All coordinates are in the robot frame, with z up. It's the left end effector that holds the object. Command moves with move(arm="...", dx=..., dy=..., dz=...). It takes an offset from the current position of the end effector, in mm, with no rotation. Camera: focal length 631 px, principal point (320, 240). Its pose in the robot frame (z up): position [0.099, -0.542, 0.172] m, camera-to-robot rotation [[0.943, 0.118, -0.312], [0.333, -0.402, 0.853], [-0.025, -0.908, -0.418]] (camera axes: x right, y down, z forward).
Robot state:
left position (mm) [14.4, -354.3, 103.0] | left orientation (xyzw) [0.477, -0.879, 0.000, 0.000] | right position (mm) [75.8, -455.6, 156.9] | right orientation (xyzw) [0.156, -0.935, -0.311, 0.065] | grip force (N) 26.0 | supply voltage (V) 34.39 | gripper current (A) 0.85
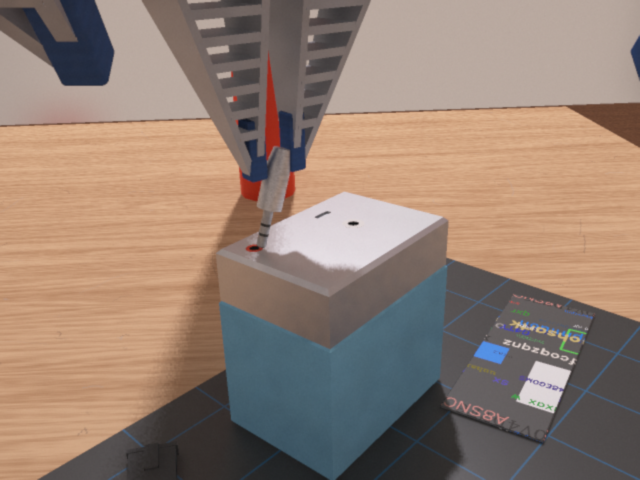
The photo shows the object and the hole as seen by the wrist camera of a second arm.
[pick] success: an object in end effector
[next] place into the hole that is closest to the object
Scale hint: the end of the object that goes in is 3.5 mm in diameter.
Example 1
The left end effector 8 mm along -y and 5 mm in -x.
move(arm="left", dx=-5.0, dy=-8.0, dz=0.0)

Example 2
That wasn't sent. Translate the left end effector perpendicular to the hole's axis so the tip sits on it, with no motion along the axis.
move(arm="left", dx=-2.8, dy=0.5, dz=0.0)
